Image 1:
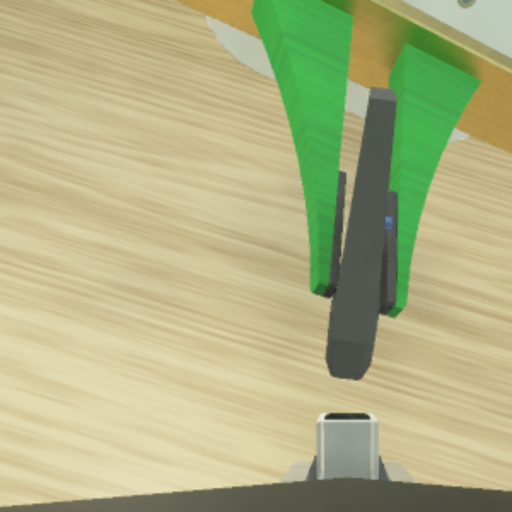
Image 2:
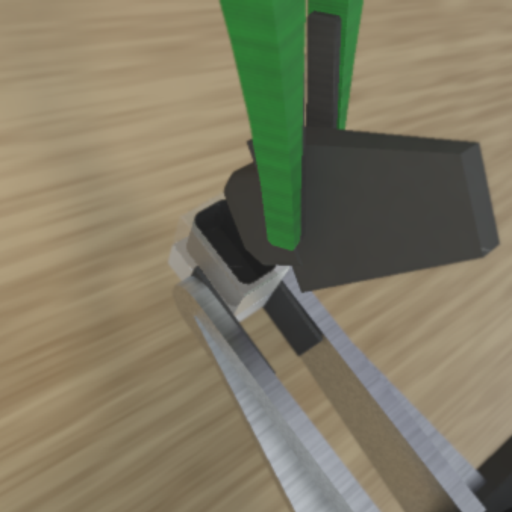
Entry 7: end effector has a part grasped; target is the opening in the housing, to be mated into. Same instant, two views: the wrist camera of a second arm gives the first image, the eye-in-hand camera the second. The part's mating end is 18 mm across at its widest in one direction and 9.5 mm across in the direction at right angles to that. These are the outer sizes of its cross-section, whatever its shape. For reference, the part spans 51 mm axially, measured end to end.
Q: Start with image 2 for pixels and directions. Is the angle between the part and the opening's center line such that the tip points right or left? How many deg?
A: 31 deg left
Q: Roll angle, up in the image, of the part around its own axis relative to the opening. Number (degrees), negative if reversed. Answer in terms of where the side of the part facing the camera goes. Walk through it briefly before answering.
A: Across its tip, its midline runs from x=235, y=179 to x=260, y=246
Matched to the opening, that would run from x=234, y=180 to x=261, y=246
So it's rolled about 1° up in the image
So: +1
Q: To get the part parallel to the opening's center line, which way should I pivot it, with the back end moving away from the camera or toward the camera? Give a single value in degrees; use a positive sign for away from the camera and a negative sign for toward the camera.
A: +12
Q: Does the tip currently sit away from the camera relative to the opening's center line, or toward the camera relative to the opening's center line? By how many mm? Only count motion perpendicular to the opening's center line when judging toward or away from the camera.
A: 0.0 mm
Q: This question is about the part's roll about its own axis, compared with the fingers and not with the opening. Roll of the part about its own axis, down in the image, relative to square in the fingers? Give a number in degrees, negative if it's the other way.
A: -12
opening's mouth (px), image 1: x=347, y=416
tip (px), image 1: x=347, y=362
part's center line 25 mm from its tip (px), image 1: x=362, y=251
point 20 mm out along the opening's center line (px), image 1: x=347, y=324
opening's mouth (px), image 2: x=236, y=241
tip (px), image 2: x=248, y=213
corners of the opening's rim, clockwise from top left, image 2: x=189, y=217, x=227, y=195, x=281, y=264, x=244, y=288
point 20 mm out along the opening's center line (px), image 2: x=258, y=191
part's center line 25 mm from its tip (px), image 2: x=340, y=208
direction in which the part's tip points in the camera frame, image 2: [-0.66, -0.14, 0.74]
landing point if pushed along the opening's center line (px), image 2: x=236, y=241
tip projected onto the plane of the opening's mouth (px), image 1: x=347, y=416
